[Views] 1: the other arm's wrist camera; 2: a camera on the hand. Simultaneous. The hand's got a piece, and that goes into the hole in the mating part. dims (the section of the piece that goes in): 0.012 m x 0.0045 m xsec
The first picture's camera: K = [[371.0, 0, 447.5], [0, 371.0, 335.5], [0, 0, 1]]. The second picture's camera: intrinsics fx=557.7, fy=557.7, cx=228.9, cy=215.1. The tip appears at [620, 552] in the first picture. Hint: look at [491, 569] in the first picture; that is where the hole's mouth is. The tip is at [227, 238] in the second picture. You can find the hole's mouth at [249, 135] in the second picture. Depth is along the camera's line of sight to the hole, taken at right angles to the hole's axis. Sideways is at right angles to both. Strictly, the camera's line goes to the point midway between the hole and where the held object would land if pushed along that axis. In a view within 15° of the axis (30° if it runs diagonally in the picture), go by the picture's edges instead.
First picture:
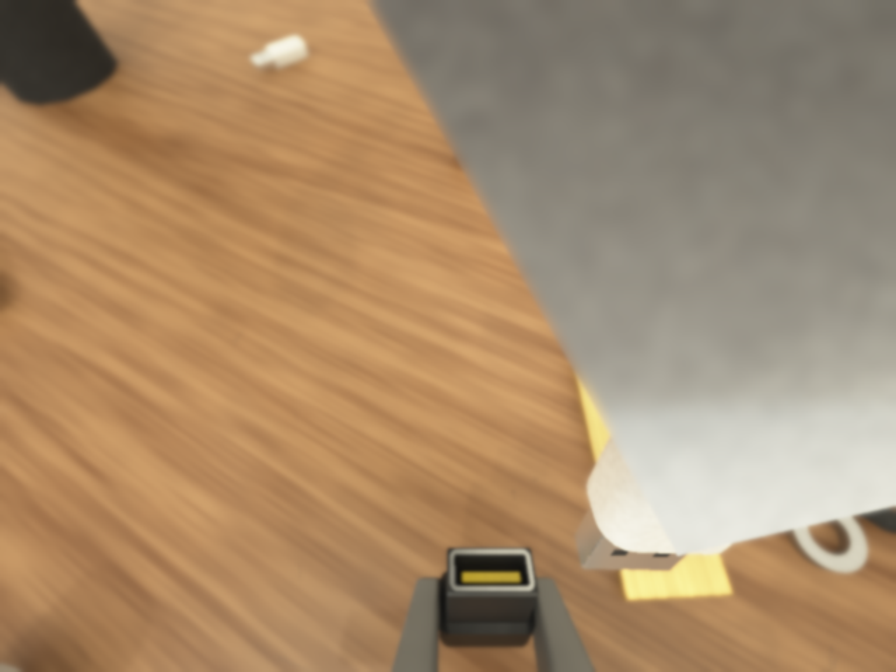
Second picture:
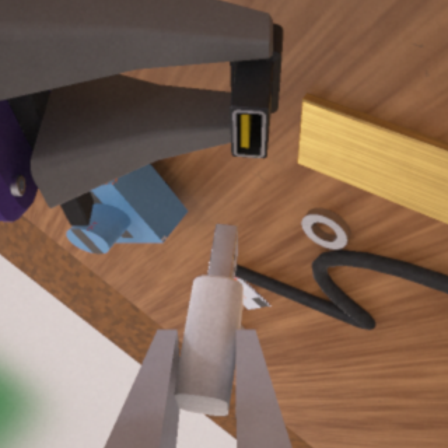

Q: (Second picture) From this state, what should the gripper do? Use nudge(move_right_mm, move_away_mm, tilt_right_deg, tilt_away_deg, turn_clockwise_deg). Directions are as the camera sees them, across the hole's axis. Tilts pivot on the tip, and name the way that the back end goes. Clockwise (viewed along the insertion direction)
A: nudge(1.8, -16.9, 1, -2, -1)
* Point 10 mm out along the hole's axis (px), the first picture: [495, 542]
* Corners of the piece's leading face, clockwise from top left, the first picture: [573, 534], [656, 537], [670, 572], [581, 569]
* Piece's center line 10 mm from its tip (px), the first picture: [646, 518]
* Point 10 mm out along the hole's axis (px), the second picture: [244, 175]
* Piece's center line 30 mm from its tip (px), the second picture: [205, 381]
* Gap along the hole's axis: 14.2 mm
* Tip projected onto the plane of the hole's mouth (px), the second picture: [234, 183]
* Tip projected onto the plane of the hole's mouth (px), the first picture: [595, 591]
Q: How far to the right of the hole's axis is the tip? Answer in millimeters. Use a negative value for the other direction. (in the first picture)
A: +15.8
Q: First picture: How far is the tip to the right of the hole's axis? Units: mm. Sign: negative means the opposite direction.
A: +15.8
